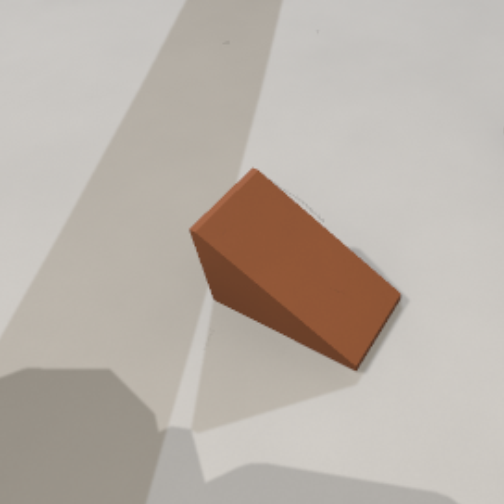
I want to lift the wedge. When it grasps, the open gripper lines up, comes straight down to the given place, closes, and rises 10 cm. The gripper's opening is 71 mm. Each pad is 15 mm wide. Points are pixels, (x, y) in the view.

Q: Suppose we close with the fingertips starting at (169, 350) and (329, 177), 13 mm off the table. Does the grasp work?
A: Yes
